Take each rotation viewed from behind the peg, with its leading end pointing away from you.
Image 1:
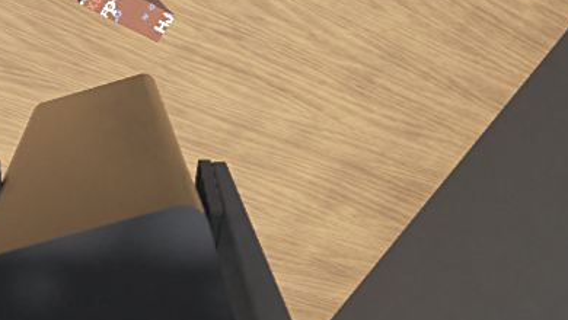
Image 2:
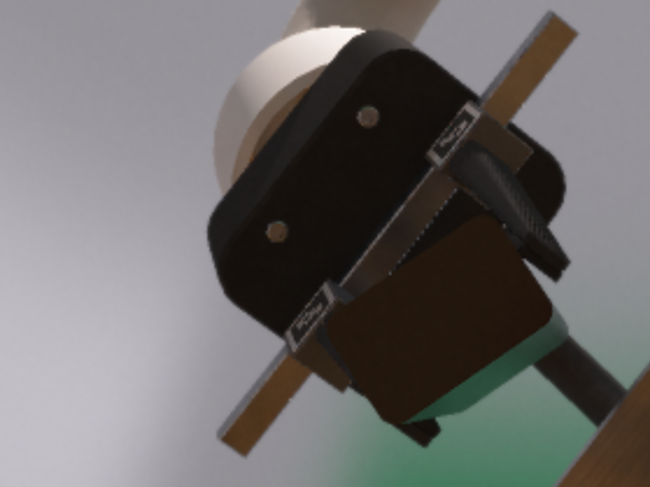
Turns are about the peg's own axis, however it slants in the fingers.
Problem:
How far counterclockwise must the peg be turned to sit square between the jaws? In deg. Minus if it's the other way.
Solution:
-17
